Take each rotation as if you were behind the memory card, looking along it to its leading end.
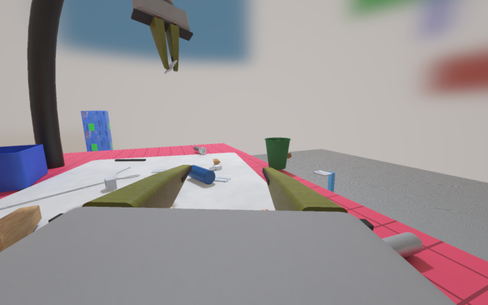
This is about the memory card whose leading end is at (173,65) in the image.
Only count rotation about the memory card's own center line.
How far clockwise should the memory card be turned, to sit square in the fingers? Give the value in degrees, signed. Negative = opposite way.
+28
